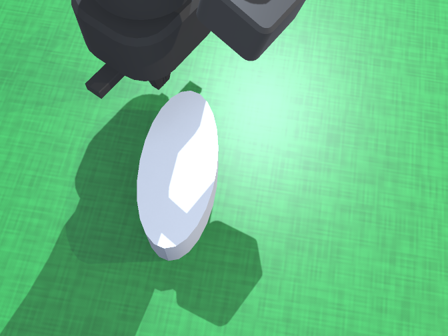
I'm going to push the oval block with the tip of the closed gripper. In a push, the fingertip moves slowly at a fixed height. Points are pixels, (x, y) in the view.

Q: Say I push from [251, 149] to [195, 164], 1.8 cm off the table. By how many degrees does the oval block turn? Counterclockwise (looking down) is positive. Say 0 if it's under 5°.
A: 0
